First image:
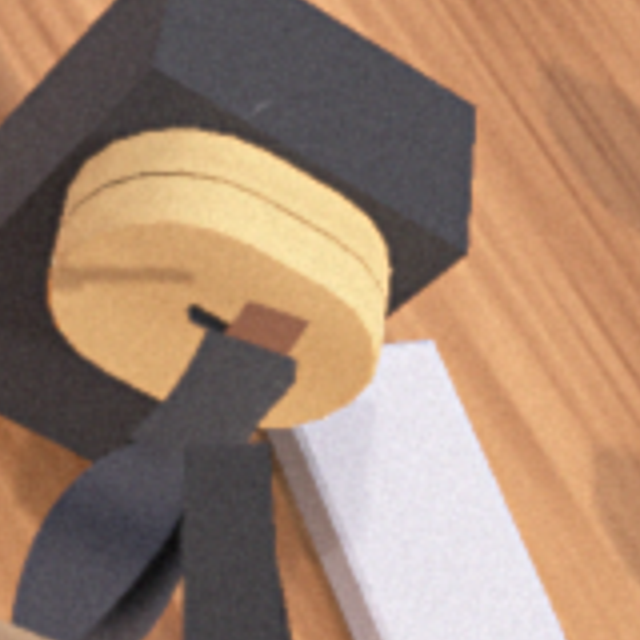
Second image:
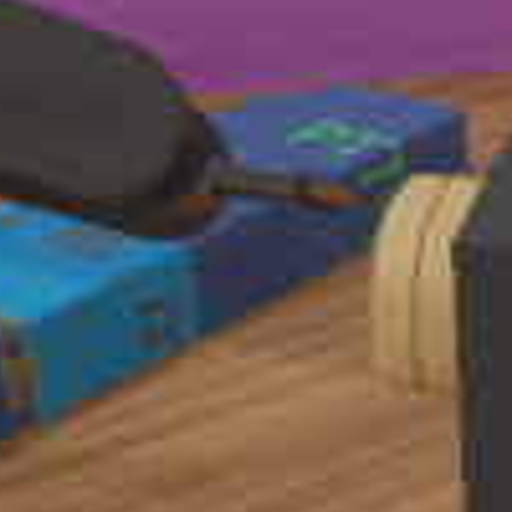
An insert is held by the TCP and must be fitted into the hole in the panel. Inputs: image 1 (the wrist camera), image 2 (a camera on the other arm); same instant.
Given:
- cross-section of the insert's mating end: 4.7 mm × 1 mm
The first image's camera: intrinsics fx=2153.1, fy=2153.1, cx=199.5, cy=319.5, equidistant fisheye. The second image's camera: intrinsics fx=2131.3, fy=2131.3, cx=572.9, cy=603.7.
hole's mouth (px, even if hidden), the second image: [401, 277]
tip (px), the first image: [279, 315]
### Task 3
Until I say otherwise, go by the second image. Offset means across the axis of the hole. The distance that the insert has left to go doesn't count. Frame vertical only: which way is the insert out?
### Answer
Toward the top
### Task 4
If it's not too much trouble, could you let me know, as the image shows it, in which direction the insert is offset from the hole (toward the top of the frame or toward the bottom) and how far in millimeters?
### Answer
Toward the top of the frame, 7.6 mm
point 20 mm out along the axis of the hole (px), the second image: [213, 266]
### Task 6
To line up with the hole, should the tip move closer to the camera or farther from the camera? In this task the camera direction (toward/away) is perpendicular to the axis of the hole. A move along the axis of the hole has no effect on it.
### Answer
farther
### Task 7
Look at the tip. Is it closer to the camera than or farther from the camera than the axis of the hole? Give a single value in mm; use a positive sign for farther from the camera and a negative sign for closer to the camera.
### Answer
-3.5
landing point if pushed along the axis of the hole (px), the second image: [396, 201]
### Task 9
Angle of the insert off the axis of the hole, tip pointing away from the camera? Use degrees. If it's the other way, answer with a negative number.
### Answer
-20
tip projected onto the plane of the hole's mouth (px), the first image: [285, 268]
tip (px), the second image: [353, 198]
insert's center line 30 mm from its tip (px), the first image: [71, 612]
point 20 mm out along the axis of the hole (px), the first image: [179, 552]
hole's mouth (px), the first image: [216, 326]
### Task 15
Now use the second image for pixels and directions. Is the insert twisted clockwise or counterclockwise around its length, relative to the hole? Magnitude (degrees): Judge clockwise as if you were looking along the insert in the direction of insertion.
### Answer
counterclockwise, 35°
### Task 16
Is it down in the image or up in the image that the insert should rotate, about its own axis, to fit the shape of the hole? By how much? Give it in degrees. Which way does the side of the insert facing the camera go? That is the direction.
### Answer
down, 35°
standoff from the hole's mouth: 4.4 mm
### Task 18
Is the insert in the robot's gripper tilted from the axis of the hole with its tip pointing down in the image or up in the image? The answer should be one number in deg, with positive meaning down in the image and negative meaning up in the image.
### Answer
4
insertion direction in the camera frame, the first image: [0.13, -0.75, 0.65]
